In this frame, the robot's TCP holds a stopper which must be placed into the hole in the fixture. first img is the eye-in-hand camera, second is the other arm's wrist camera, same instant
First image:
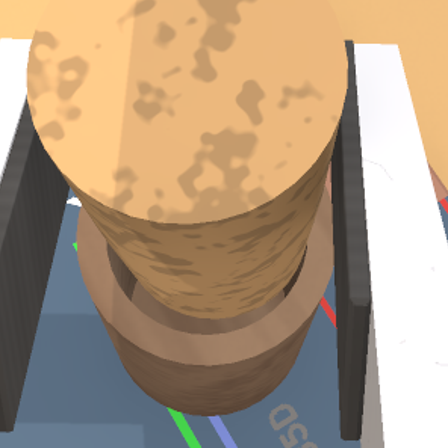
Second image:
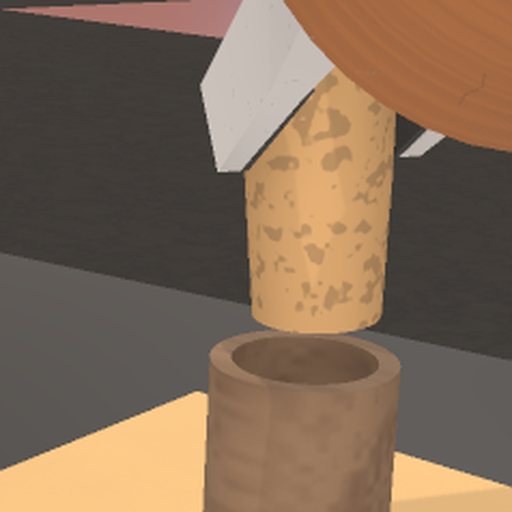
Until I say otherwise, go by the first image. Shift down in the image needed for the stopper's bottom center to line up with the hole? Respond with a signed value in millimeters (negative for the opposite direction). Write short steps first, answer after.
Bottom at (214, 226), hole at (207, 233)
Gap along the axis ≈ 7.7 mm
Pushed straight in, it lands at (214, 244)
Its miss has a component of 10.5 px down in the image
Scale that way ≈ 8.72 px/mm
Offset = 10.5 / 8.72 = 1.2 mm
So: -1.2
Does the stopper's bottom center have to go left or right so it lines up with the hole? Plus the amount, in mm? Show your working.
Bottom at (214, 226), hole at (207, 233)
Gap along the axis ≈ 7.7 mm
Pushed straight in, it lands at (214, 244)
Its miss has a component of 7.8 px right
Scale that way ≈ 8.93 px/mm
Offset = 7.8 / 8.93 = 0.9 mm
So: Left, 0.9 mm
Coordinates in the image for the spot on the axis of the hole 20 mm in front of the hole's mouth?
(206, 183)
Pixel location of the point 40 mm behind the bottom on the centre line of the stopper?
(190, 90)
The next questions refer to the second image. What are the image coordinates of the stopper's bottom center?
(316, 313)
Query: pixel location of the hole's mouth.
(305, 359)
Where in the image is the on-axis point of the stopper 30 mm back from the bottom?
(319, 118)
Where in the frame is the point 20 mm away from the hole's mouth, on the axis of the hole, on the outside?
(312, 233)
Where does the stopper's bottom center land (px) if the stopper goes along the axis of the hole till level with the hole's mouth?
(313, 361)
